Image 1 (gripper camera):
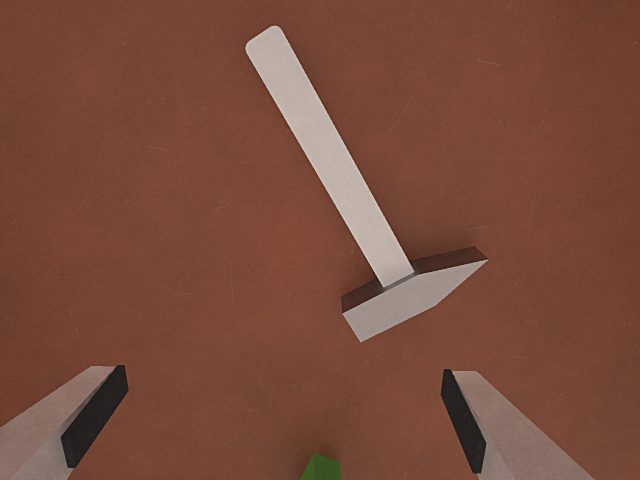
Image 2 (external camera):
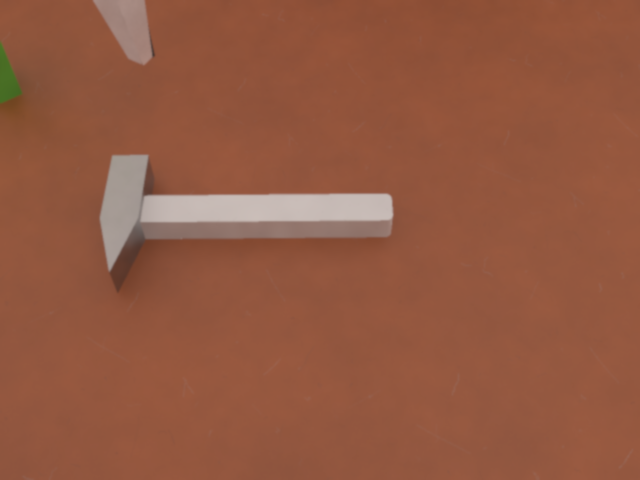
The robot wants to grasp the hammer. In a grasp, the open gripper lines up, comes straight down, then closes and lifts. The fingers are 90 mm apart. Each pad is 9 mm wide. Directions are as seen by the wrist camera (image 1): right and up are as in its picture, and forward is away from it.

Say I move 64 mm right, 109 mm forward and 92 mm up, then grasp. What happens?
A finger hits the hammer on the way in.

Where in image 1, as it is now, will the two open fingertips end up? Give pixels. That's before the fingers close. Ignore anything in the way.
(336, 145) and (497, 147)

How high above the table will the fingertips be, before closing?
8 mm

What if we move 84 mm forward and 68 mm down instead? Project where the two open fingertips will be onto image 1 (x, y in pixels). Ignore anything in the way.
(208, 455) and (390, 458)

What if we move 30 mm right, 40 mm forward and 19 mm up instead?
(254, 292) and (488, 295)
